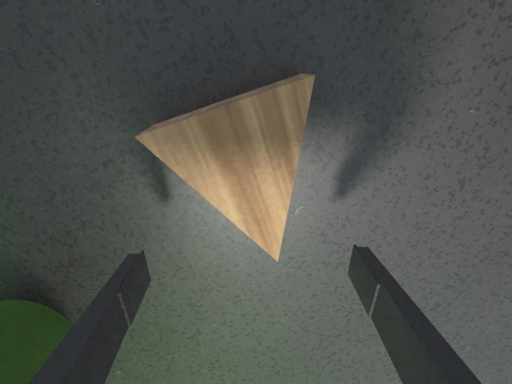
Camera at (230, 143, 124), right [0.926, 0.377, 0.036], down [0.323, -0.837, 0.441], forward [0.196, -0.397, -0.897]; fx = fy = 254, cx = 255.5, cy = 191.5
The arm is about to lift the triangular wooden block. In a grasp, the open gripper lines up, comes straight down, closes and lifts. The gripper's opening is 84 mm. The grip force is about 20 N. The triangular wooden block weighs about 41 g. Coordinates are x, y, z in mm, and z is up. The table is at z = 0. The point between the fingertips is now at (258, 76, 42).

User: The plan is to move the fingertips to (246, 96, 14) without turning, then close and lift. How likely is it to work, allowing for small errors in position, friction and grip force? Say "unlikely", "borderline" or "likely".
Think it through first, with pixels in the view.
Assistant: Open fingertips: (153, 185) and (329, 182)
Their height above the table: 14 mm
Way in: clear.
The fingers overlap it by 10 mm from their tips.
Width at the pads: 47 mm
Once gripped, the pads press on it about 25° from head-on.
Weight: about 41 g
Center of mass: (244, 160), 11 mm horizontally from the middle of where it's gripped
The pads can hold that.
Answer: likely

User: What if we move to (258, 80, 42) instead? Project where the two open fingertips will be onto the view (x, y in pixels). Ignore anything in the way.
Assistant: (149, 258) and (355, 252)

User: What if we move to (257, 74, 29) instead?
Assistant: (154, 248) and (335, 243)
